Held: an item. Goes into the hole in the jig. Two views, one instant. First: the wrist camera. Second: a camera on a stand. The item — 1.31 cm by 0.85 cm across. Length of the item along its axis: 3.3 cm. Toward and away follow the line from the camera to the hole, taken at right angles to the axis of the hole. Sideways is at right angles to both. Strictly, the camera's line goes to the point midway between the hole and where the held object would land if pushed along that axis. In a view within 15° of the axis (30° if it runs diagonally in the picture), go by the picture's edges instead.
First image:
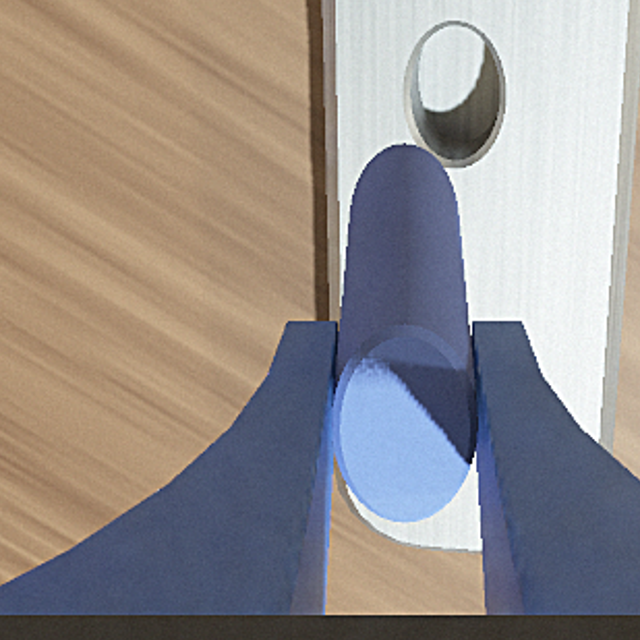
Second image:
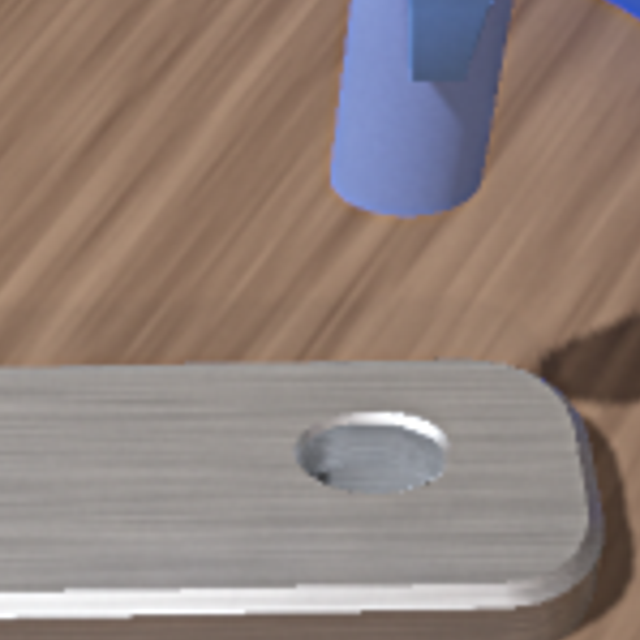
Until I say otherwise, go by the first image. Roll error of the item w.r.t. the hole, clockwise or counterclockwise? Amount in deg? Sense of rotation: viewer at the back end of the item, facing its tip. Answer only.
0 degrees

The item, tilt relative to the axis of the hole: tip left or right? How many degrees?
left, 8 degrees

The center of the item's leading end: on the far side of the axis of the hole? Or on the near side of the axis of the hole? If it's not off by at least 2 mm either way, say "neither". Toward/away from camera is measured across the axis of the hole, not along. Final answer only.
neither

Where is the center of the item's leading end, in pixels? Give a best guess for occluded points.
(404, 223)

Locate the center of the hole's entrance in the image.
(454, 96)

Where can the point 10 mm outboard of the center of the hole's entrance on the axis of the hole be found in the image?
(441, 127)

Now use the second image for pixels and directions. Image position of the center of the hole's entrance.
(373, 452)

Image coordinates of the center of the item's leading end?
(405, 180)

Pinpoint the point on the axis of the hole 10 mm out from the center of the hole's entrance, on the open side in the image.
(381, 378)

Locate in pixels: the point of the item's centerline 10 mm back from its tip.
(416, 106)

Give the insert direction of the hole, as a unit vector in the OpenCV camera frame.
[0.00, 0.67, 0.74]

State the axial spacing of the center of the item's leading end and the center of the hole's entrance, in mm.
35.0 mm

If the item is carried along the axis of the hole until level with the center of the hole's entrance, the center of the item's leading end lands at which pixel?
(374, 453)

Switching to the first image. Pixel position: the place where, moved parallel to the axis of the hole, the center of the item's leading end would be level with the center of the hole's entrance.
(455, 95)

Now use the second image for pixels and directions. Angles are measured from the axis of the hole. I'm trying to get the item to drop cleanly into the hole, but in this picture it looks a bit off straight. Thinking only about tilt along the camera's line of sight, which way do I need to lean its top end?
Away from the camera
